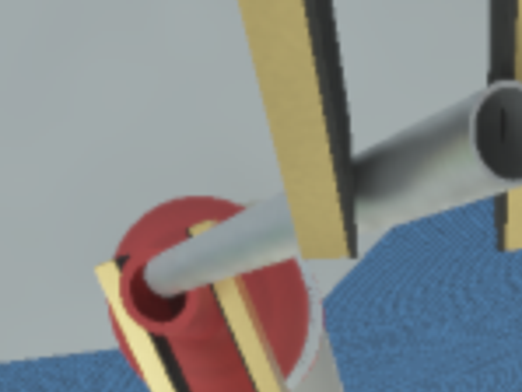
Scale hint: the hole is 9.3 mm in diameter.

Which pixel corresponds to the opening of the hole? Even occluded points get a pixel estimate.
(158, 292)
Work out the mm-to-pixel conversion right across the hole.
6.2
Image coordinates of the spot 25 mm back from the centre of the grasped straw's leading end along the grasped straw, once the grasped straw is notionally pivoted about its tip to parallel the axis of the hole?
(124, 261)
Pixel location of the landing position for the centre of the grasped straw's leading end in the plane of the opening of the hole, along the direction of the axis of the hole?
(178, 280)
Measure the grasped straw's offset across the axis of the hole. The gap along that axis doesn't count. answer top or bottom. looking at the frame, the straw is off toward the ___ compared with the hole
top
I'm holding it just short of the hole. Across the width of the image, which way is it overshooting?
To the right.
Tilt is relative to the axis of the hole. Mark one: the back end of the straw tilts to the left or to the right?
right
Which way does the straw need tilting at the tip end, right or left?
Right
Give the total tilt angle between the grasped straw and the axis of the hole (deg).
21
